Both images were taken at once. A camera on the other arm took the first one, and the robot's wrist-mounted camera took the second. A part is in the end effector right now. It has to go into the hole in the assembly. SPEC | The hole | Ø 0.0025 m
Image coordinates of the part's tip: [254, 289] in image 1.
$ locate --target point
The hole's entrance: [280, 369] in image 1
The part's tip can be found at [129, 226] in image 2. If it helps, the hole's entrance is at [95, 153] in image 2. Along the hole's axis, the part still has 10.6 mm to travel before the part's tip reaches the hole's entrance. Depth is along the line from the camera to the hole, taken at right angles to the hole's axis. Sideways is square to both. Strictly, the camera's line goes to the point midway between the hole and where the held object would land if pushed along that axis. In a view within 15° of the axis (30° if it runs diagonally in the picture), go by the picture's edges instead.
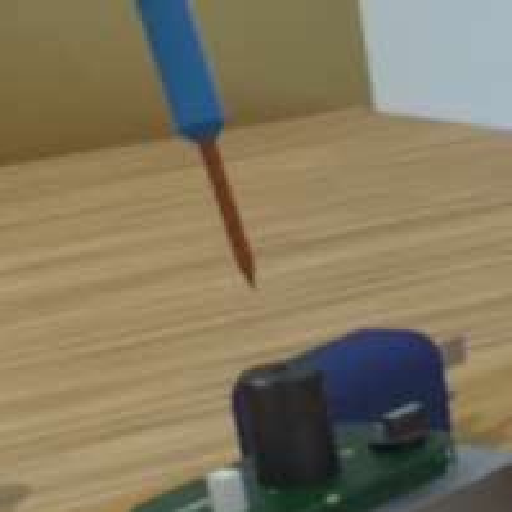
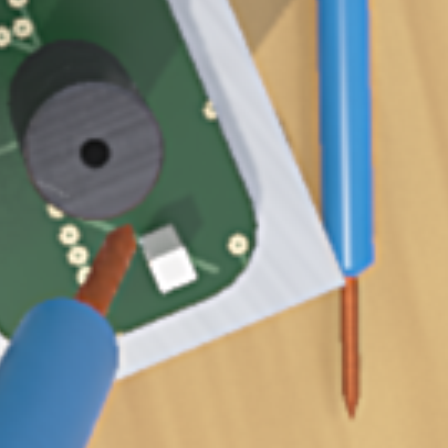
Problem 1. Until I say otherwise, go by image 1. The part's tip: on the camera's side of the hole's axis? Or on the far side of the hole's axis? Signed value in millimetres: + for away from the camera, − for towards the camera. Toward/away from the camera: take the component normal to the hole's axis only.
-1.4
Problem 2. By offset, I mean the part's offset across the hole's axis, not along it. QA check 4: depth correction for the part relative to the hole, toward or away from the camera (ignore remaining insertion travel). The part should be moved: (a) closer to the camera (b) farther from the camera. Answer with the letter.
b
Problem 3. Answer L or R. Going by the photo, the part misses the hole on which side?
L
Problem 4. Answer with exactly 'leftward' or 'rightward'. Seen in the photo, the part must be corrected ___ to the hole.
rightward
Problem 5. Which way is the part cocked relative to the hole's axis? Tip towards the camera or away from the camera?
towards
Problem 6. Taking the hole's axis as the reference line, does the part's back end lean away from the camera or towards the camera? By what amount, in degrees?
18° away
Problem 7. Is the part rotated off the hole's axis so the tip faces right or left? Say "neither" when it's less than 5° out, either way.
right
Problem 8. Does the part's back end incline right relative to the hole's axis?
no
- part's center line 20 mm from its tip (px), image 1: [202, 129]
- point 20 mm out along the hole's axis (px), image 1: [250, 209]
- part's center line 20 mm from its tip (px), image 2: [68, 348]
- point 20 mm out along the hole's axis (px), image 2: [141, 252]
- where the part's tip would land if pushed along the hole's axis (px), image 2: [105, 175]
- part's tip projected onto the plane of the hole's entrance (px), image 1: [269, 373]
